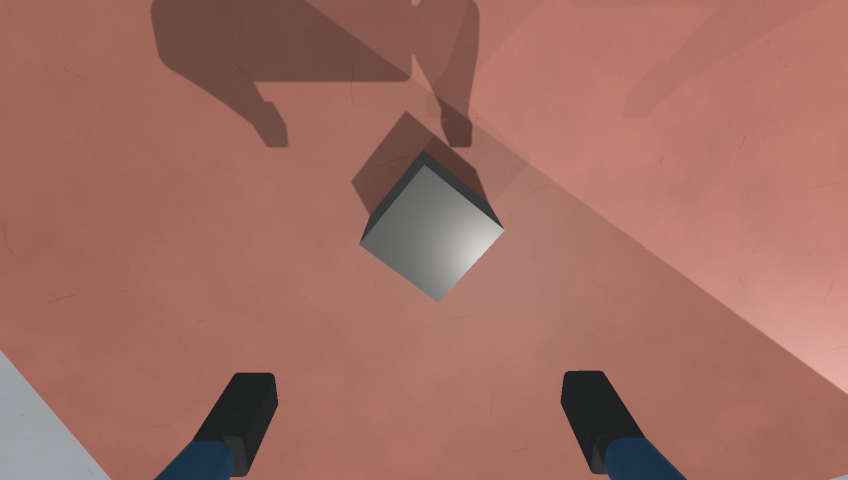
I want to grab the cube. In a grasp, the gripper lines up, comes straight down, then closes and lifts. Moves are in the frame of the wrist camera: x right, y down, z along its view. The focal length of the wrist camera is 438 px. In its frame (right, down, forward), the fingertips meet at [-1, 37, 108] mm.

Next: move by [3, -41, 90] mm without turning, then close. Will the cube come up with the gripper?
Yes.

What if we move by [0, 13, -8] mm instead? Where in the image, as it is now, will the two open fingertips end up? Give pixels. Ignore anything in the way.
[264, 458] and [572, 456]

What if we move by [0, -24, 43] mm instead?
[319, 277] and [522, 276]
